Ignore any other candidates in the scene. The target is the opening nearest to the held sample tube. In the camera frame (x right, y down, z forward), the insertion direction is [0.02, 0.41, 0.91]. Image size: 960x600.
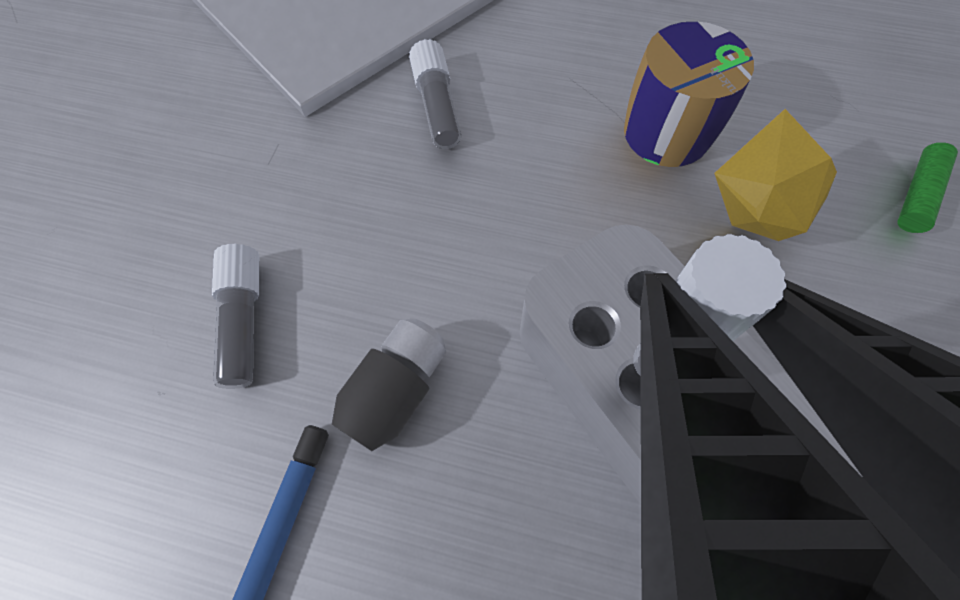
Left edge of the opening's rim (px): (619, 383)
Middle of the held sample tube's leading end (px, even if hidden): (656, 363)
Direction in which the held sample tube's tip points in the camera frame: [0.03, 0.41, 0.91]
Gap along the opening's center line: 16.8 mm
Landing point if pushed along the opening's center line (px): (637, 383)
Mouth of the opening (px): (642, 383)
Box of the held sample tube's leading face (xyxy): [634, 342, 678, 384]
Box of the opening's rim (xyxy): [619, 361, 665, 405]
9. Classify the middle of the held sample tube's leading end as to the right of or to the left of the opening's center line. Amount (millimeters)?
Left, 1.4 mm
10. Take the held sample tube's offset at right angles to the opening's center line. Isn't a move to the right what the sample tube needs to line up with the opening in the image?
Yes
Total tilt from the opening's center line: 0.9 degrees
